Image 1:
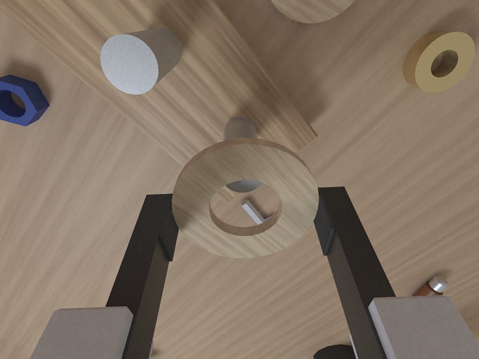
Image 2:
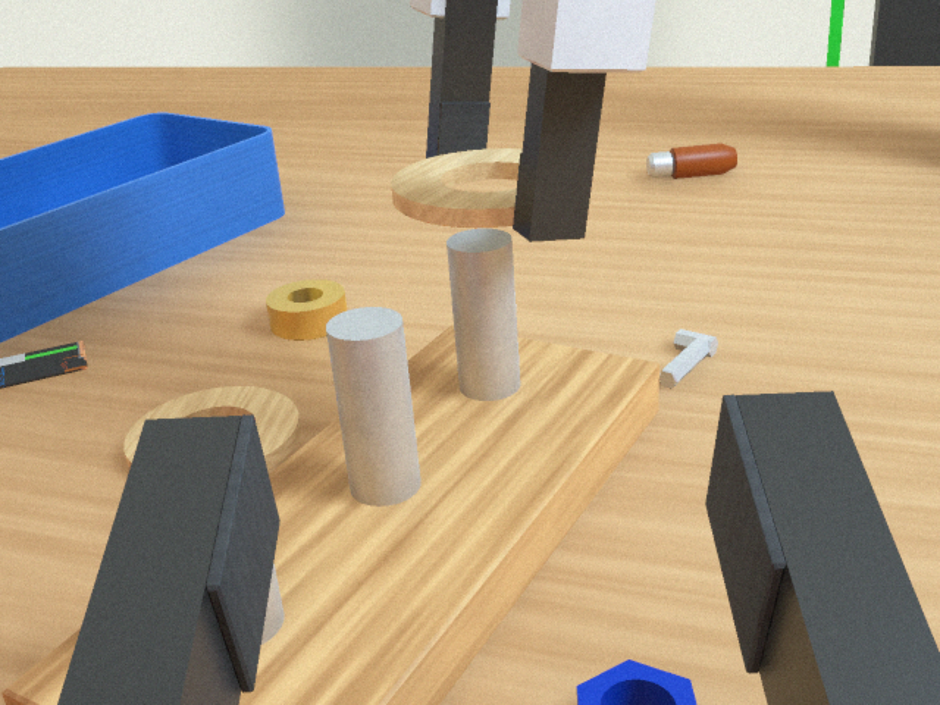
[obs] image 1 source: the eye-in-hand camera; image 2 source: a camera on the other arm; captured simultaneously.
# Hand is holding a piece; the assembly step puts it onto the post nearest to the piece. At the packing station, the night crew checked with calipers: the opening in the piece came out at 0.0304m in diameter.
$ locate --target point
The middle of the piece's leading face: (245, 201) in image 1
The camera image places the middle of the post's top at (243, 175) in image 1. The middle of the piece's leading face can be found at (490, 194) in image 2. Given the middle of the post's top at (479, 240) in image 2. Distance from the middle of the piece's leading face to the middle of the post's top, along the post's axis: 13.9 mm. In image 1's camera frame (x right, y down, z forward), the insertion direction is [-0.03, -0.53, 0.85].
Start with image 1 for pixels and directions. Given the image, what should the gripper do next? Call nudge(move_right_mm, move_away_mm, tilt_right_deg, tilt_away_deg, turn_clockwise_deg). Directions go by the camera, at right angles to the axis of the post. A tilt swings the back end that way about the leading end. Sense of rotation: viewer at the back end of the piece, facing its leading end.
nudge(0.0, -5.0, 0, -1, 0)
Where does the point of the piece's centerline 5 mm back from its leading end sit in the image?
(245, 209)
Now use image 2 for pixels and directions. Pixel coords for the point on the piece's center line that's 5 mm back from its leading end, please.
(490, 178)
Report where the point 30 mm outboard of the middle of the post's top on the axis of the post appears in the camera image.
(472, 145)
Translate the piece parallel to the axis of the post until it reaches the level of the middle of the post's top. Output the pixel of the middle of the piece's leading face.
(493, 236)
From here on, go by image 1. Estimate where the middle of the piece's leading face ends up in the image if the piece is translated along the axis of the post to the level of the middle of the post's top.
(243, 183)
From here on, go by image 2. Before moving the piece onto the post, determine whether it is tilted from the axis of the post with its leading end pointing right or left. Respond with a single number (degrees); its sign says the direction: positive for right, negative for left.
-1
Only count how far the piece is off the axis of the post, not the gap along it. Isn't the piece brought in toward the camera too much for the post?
No
